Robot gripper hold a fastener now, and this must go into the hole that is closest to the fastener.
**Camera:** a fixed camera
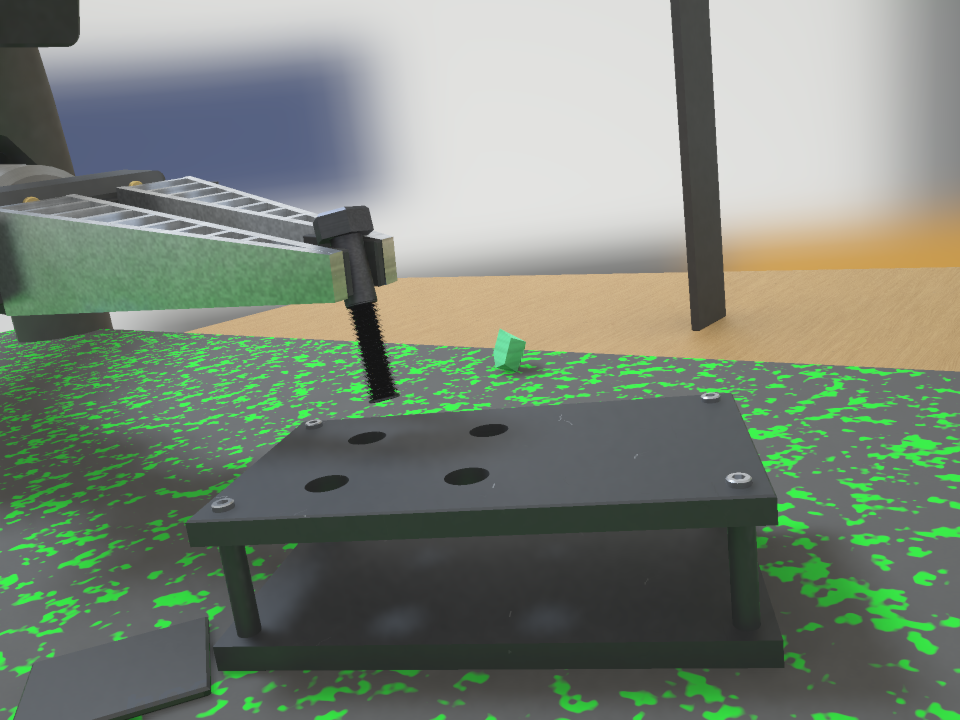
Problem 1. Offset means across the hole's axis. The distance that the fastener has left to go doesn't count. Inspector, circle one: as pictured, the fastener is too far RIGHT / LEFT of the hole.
Right

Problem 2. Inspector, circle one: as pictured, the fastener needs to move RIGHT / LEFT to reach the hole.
Left

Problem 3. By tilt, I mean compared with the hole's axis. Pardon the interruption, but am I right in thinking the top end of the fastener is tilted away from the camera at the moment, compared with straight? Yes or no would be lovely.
Yes

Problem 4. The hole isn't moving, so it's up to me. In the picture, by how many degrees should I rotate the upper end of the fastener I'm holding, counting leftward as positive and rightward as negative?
-4°

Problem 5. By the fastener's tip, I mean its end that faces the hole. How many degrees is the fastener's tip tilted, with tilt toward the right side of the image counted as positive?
4°
